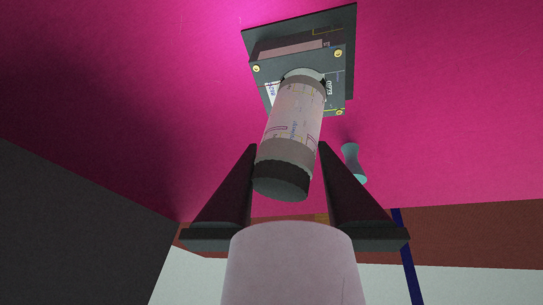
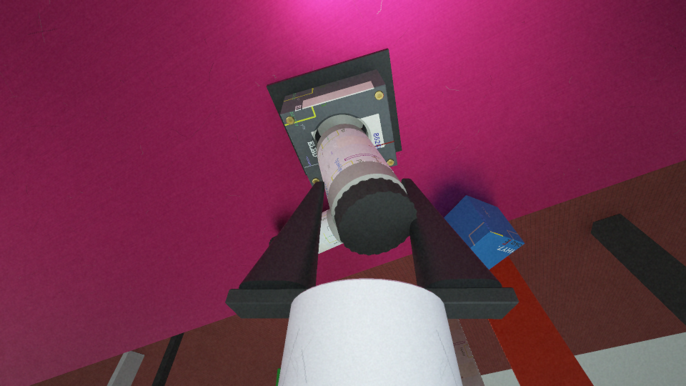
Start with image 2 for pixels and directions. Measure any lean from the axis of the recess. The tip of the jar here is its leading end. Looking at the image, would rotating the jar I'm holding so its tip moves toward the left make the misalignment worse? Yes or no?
Yes

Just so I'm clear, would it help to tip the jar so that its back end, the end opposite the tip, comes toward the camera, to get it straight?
No

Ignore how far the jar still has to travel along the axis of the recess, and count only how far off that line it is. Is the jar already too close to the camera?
No

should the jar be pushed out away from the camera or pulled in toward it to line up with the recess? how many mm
pulled in toward the camera, 2.7 mm
